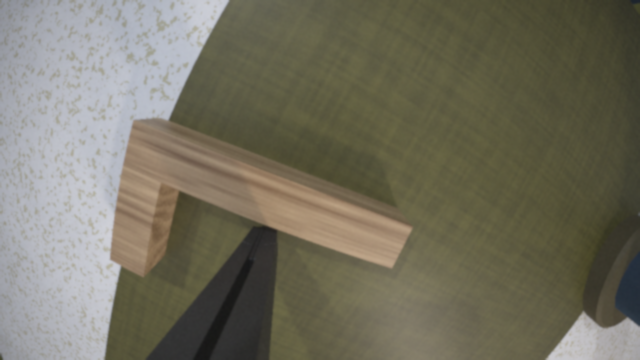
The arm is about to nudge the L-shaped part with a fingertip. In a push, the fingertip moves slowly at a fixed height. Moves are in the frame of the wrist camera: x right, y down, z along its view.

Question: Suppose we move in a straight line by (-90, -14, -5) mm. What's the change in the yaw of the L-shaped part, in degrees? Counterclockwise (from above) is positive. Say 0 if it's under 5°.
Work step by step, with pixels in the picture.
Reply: The push goes from (266, 239) to (95, 203).
In the picture, it goes mostly left.
The center of mass is at (226, 197). Projected to the push's height, it's at (229, 194).
The push's line passes below the center of mass.
Pushing left, below the center of mass, turns it clockwise.
Answer: -11

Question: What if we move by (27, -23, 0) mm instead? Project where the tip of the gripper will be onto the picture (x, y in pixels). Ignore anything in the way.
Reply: (327, 186)

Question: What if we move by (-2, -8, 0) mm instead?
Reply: (262, 220)

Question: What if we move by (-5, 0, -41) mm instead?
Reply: (230, 262)
